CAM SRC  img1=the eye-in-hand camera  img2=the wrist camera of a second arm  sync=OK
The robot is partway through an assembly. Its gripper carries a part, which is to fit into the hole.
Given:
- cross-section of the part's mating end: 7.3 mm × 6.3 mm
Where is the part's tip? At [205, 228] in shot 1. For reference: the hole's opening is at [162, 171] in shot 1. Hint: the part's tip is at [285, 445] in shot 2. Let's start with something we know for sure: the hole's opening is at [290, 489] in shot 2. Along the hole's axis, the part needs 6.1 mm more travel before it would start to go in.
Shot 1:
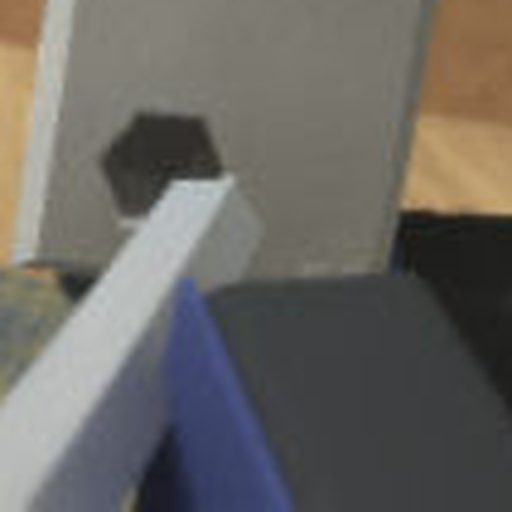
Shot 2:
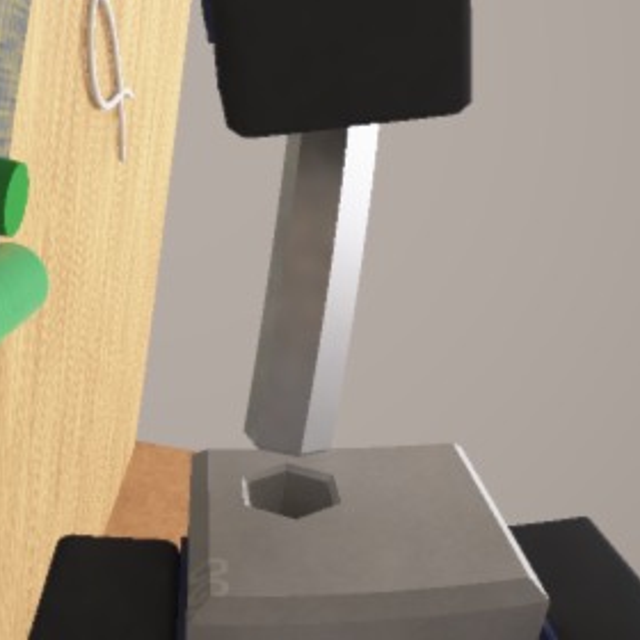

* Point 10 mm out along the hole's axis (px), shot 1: [166, 232]
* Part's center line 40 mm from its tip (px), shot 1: [46, 476]
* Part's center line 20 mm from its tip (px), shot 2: [323, 200]
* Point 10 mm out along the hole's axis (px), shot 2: [299, 388]
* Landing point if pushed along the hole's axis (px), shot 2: [280, 506]
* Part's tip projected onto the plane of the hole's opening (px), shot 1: [201, 191]
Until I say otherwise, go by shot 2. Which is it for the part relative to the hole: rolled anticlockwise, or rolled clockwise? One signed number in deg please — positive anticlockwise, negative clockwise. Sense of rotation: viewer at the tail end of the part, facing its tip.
10
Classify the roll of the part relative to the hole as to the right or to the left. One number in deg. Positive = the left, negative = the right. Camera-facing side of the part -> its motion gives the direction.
-10
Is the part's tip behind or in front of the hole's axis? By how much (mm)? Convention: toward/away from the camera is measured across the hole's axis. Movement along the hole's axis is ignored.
In front, 3 mm
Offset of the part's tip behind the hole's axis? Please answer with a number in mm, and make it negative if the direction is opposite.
-3
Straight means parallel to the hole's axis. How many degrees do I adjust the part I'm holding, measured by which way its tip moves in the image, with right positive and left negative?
5°
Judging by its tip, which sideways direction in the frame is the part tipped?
Left
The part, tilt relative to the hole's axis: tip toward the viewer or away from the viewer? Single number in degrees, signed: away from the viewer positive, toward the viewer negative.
-14
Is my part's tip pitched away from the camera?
No.
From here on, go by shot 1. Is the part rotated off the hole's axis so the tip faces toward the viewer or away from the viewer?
Away
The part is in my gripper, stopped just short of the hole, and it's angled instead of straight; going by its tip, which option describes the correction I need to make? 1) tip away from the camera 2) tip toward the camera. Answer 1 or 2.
2
